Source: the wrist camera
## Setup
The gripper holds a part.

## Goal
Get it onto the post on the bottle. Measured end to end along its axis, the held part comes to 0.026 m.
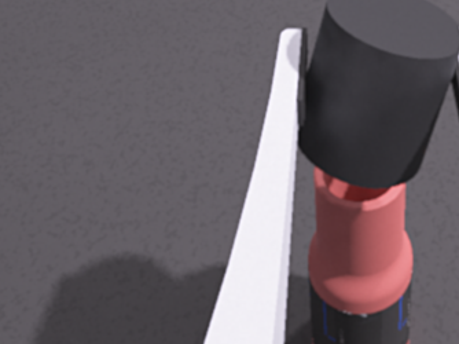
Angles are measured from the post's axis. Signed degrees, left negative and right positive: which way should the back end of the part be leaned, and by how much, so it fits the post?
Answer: -15°

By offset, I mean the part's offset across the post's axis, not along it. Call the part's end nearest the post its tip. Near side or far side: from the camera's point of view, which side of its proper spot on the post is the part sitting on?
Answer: Near side

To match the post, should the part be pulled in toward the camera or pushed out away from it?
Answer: Pushed out

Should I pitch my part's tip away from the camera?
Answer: Yes.

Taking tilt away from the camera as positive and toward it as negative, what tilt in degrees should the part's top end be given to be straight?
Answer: -8°

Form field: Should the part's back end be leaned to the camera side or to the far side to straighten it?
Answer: The back end should be leaned 8° to the camera side.
